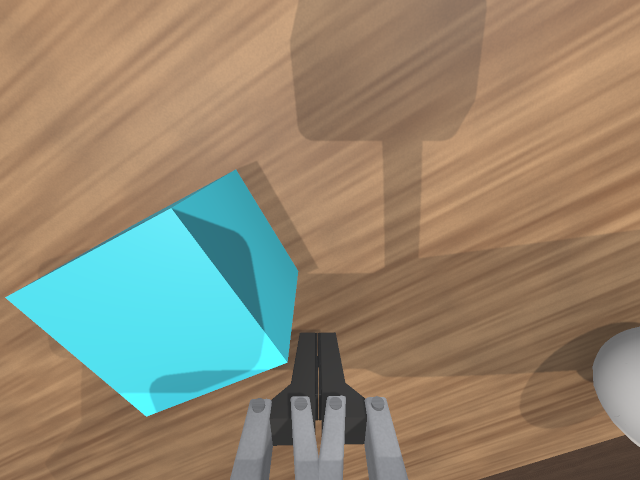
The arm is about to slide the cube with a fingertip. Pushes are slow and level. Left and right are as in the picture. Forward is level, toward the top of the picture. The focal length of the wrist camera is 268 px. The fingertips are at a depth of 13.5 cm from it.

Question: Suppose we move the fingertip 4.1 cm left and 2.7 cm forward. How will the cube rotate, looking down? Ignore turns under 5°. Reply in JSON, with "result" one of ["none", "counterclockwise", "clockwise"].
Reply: {"result": "clockwise"}

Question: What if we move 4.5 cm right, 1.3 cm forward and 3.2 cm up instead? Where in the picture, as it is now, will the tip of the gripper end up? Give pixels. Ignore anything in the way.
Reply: (436, 381)

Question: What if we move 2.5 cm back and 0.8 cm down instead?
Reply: (317, 366)
